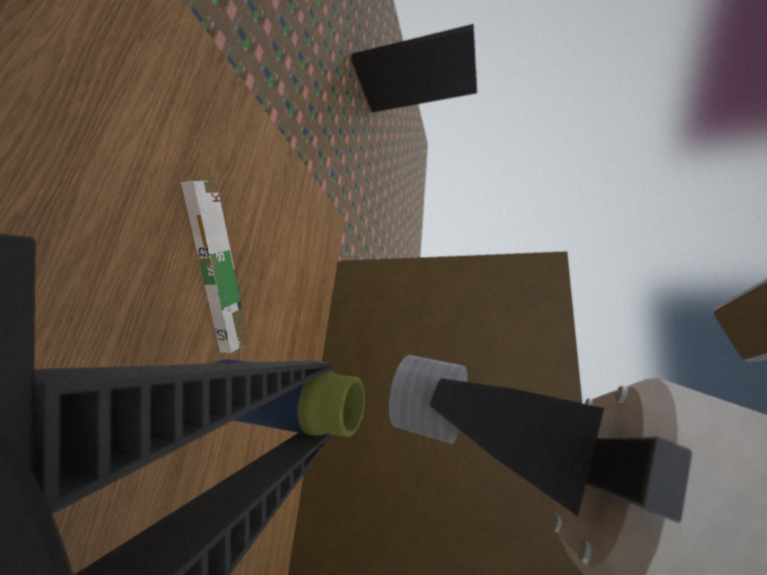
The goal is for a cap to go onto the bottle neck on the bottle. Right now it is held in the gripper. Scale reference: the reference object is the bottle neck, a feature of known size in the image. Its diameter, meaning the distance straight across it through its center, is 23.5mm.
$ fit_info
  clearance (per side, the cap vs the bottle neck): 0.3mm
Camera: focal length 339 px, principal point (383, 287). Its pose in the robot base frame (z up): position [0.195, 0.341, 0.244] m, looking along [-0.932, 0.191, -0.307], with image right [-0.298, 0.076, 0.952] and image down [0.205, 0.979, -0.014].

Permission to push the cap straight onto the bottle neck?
Not yet. Swing the cap's rear end 7° toward the top of the picture and 3° to the far side, pivoting on its leading end. Move the cap 9 mm toward the bottom of the picture and 1 mm to the near side. Then push it straight on.

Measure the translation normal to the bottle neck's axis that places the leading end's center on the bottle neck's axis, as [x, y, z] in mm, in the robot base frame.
[5.0, 7.1, -0.3]

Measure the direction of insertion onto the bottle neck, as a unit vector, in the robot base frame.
[-0.05, -0.01, -1.00]

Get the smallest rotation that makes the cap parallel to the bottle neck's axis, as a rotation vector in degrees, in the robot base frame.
[4, -6, 0]

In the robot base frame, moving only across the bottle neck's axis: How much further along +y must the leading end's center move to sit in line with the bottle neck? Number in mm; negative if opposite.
7

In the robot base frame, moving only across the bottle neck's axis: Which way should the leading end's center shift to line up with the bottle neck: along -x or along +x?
+x

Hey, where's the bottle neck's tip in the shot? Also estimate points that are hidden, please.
(354, 406)

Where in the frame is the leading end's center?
(403, 390)

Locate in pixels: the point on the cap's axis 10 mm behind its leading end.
(427, 396)

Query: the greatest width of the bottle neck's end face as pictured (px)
58

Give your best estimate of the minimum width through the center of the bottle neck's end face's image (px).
22

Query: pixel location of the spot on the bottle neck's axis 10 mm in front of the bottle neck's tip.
(376, 409)

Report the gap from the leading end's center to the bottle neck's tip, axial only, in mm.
20

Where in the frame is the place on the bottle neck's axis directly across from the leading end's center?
(400, 413)

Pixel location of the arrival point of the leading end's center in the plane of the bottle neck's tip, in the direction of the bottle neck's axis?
(357, 384)
